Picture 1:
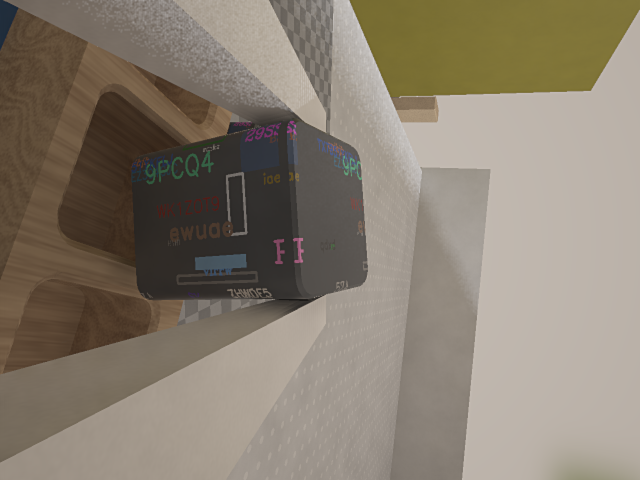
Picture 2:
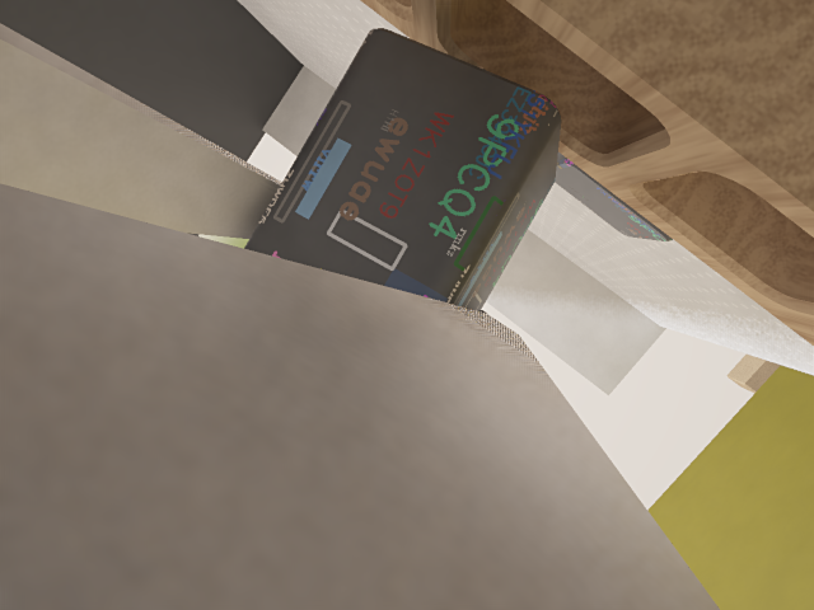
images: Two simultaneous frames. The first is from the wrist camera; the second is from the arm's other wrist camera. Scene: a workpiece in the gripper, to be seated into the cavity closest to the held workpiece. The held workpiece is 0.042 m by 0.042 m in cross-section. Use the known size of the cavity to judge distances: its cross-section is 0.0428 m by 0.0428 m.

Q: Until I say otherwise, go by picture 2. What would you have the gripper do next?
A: Swing the workpiece's back end 6.1 deg to the left and 10.1 deg further from the camera, pivoting on its leading end. Turn it 16.7 deg clockwise, as seen from its back end. Shift the workpiece 6.9 mm to the right and 15.0 mm nearer to the camera. Then push it straight in.
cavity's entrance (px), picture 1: x=142, y=187
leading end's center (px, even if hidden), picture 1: x=187, y=228
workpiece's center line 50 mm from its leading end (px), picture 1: x=325, y=212
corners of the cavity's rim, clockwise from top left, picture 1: x=109, y=81, x=200, y=156, x=168, y=272, x=57, y=233
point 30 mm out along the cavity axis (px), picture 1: x=228, y=192
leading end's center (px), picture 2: x=472, y=112
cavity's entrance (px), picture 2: x=535, y=83
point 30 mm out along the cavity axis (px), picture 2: x=439, y=213
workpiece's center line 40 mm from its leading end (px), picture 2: x=380, y=271
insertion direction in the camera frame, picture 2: [0.59, -0.79, -0.16]
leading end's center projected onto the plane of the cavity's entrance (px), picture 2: x=495, y=79
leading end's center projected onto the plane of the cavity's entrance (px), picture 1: x=166, y=226
